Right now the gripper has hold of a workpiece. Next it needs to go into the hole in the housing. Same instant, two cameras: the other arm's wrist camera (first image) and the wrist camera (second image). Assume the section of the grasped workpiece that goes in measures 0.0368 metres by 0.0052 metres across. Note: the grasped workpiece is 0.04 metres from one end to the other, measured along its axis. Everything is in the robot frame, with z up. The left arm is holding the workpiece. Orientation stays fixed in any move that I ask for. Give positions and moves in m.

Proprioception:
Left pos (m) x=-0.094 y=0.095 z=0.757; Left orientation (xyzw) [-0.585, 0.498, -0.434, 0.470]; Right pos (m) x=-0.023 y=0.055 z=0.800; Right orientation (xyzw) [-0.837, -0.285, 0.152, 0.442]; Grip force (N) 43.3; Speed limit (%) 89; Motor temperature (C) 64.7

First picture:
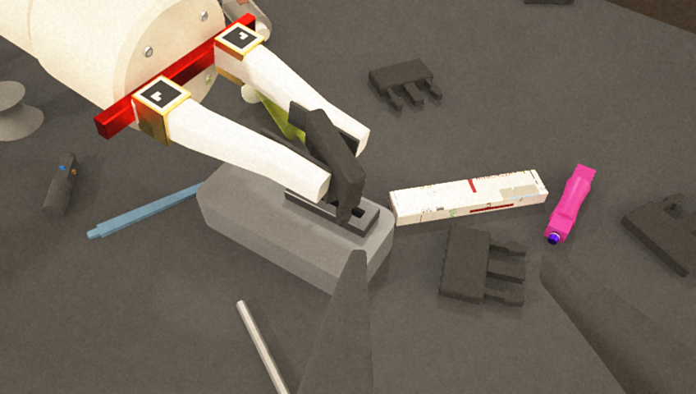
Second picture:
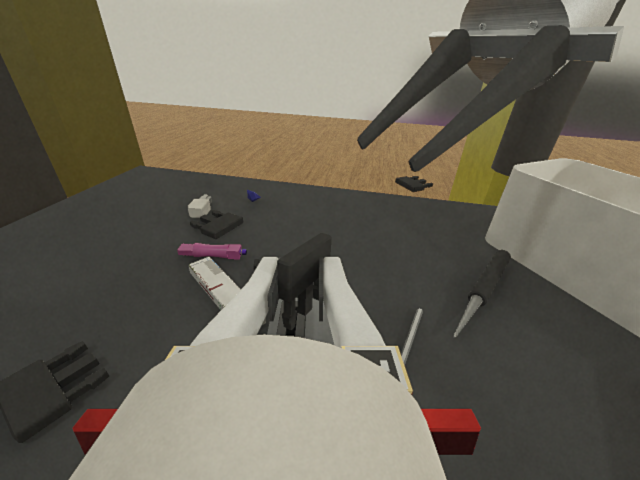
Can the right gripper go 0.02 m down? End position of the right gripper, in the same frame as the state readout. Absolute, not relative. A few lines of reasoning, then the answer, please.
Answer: Now at x=-0.023 y=0.055 z=0.800
Move by x=0.000 y=0.000 z=-0.020
x: -0.023 + 0.000 = -0.023
y: 0.055 + 0.000 = 0.055
z: 0.800 - 0.020 = 0.780
So: x=-0.023 y=0.055 z=0.780
